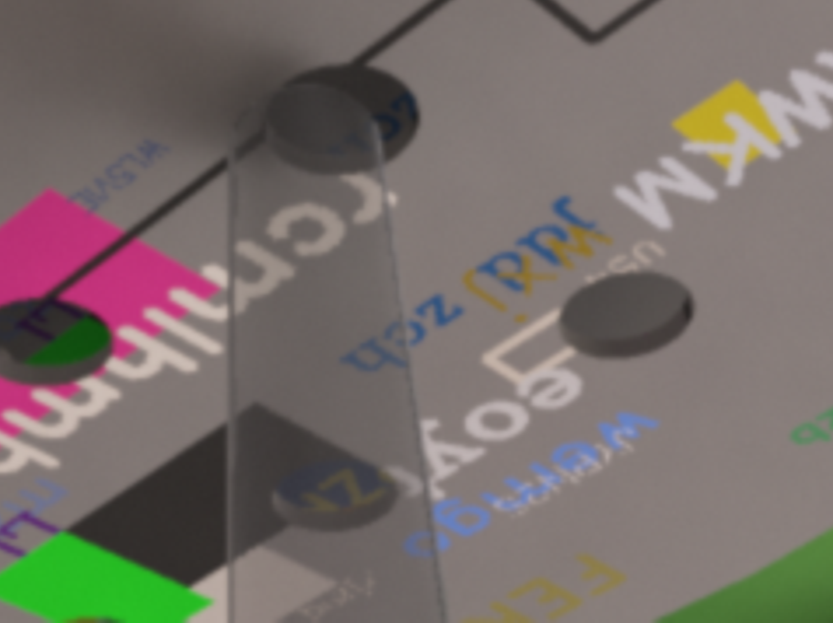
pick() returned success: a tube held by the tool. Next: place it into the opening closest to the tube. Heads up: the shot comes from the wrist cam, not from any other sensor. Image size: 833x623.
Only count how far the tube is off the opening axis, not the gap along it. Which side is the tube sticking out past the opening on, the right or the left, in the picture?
left
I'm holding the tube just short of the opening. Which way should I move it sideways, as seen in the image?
Right.
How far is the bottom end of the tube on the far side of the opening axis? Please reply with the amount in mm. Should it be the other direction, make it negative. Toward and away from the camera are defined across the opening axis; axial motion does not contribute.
-1
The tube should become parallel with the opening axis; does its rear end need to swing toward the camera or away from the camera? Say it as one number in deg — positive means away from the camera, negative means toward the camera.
6
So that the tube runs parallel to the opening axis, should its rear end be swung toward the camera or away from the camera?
Away
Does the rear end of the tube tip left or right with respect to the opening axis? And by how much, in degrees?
Right, 1 deg
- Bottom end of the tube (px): x=303, y=138
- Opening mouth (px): x=341, y=121
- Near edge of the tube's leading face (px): x=299, y=84
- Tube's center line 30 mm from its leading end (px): x=332, y=533
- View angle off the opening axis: 46 deg
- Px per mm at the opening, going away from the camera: 10.0
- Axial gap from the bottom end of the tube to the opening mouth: 2 mm
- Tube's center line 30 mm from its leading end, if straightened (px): x=323, y=572
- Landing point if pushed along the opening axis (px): x=302, y=118
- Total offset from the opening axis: 3 mm
